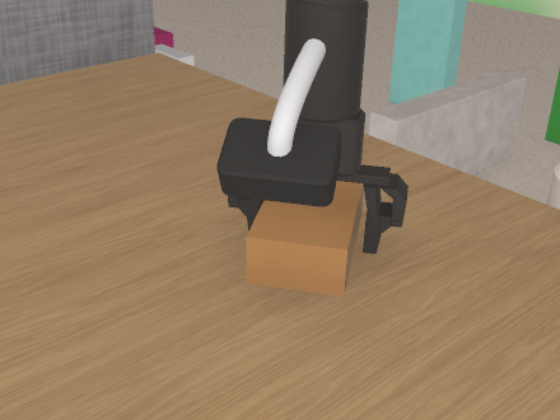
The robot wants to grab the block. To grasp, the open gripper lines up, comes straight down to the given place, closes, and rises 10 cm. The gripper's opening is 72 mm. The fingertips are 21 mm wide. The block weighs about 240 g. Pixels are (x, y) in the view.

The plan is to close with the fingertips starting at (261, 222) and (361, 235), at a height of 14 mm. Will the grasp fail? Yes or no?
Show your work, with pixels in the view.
Way in: clear.
The fingers overlap it by 21 mm from their tips.
Width at the pads: 64 mm
Once gripped, the pads press on it head-on.
Weight: about 240 g
Center of mass: (309, 223), 1 mm horizontally from the middle of where it's gripped
The pads can hold that.
Answer: No
